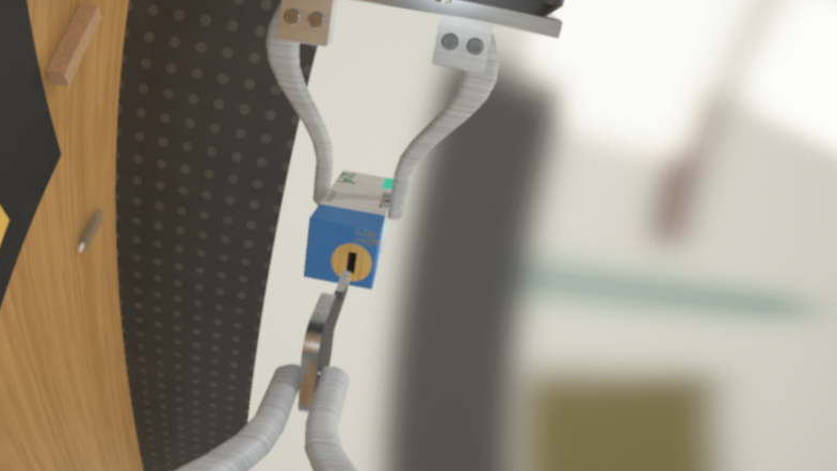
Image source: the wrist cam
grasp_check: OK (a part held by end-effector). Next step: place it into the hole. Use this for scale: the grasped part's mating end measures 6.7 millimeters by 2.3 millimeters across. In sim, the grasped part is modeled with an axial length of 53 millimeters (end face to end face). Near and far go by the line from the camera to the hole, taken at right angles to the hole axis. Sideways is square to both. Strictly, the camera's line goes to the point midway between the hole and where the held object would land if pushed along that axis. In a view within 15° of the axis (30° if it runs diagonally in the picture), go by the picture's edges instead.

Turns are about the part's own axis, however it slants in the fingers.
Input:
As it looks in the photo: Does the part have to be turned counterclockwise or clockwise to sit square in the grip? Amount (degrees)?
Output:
counterclockwise, 10°
